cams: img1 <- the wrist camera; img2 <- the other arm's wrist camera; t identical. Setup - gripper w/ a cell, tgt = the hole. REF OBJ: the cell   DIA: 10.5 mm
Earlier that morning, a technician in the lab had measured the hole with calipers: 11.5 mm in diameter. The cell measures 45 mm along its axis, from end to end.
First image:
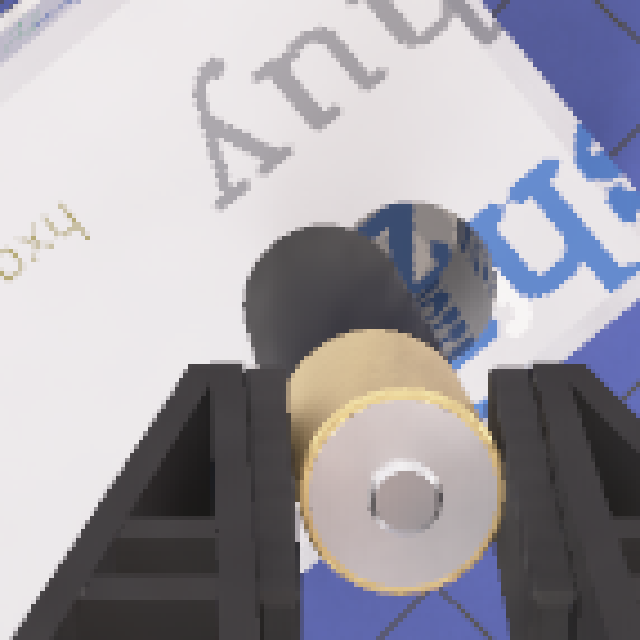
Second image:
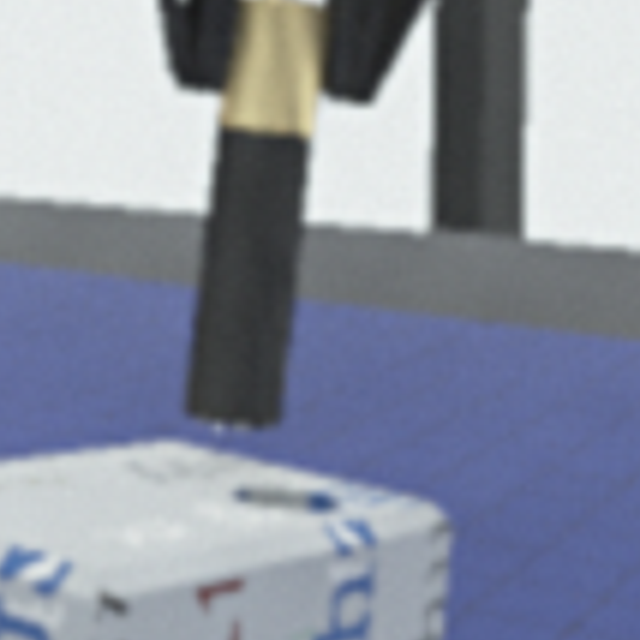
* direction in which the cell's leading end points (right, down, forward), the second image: [-0.12, 0.99, 0.00]
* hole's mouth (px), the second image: (285, 499)
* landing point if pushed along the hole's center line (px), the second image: (224, 495)
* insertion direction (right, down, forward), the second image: [-0.09, 1.00, -0.02]
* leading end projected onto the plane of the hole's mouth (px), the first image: (315, 281)
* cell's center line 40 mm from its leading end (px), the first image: (394, 472)
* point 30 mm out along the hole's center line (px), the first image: (463, 386)
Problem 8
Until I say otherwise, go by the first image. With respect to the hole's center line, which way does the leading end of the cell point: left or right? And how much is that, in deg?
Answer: left, 1.2 degrees
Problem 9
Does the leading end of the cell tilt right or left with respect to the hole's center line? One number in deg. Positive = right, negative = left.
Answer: -1.2
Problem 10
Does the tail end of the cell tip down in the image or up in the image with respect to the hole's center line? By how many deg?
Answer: down, 1.1 degrees
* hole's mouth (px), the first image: (411, 286)
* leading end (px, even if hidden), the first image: (323, 303)
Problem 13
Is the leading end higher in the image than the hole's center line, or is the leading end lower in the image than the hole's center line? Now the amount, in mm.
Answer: higher, 0.4 mm
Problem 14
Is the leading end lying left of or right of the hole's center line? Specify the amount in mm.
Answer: left, 6.4 mm
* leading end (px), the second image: (231, 420)
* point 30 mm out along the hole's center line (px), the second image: (311, 212)
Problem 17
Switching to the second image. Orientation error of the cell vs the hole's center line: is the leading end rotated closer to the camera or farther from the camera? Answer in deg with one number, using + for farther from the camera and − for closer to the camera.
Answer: 0.8
